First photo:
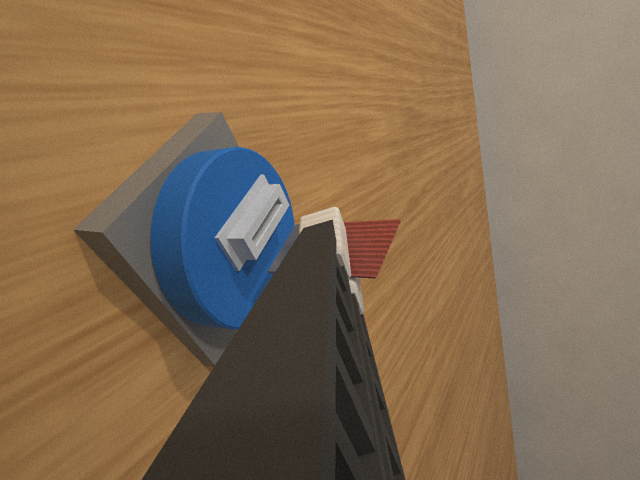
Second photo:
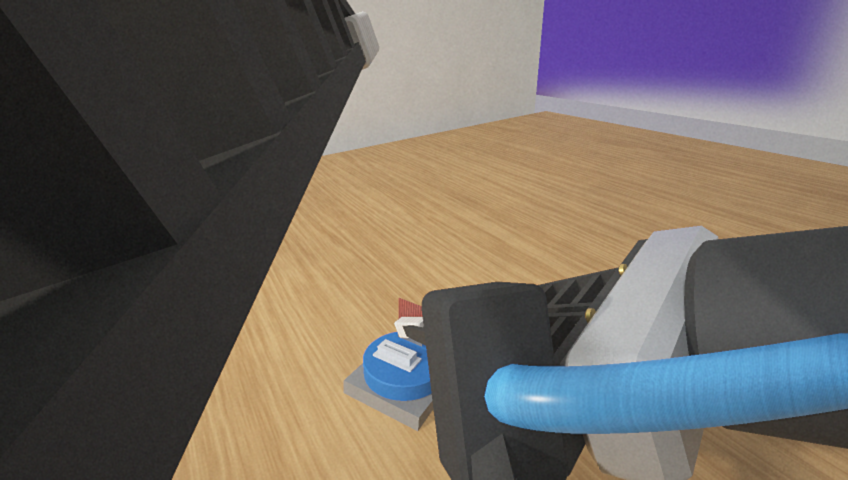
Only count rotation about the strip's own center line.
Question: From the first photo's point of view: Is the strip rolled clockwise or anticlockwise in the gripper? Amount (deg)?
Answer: anticlockwise, 14°
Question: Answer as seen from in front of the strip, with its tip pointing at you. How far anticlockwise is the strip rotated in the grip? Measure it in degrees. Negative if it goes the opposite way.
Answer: -14
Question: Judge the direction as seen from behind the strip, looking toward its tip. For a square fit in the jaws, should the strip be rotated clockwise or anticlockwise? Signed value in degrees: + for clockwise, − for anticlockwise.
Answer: 14
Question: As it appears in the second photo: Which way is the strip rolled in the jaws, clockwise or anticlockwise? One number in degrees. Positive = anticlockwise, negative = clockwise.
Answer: 14
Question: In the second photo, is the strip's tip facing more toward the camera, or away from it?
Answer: away
